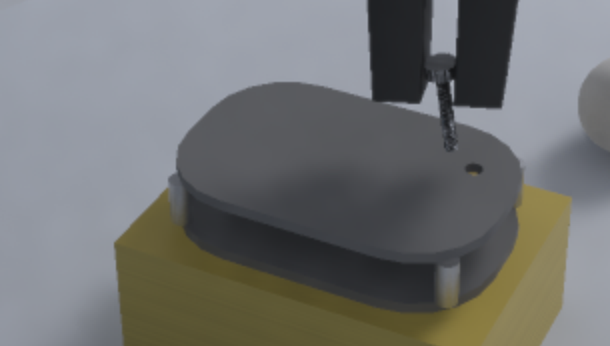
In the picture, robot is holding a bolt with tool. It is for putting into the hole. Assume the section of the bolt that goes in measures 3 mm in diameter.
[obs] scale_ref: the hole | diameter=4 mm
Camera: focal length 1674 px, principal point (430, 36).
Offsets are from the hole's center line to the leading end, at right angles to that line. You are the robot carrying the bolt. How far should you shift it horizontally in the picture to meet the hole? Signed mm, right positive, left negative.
+4.9 mm

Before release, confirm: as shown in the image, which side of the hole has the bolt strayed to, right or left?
Left

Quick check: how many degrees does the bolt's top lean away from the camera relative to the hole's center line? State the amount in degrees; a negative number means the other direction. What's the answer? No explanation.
1

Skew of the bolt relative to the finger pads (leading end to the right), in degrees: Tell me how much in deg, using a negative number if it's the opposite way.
7

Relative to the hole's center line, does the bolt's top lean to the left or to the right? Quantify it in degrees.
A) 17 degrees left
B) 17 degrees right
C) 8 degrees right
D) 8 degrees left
D

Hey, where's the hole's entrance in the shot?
(473, 168)

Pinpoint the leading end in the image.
(451, 148)

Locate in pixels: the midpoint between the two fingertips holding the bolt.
(441, 91)

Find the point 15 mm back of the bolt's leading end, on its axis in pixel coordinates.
(443, 88)

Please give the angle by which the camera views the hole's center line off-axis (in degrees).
54

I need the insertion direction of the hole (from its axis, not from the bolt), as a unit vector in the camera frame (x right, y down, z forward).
[-0.03, 0.85, 0.53]

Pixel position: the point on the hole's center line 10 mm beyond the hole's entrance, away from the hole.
(475, 130)

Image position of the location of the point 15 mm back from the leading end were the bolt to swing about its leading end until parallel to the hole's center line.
(453, 88)

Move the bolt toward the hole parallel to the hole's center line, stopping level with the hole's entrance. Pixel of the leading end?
(450, 167)
